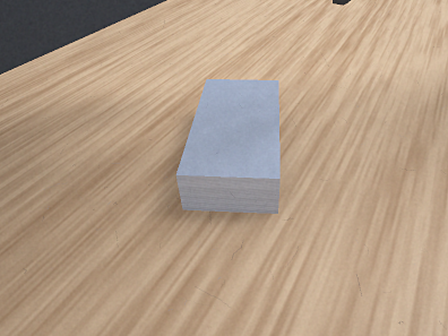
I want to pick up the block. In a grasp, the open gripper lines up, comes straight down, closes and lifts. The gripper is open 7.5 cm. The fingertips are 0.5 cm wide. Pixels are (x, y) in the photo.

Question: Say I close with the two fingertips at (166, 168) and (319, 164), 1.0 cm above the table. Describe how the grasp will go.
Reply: It's held firmly, and lifts cleanly.
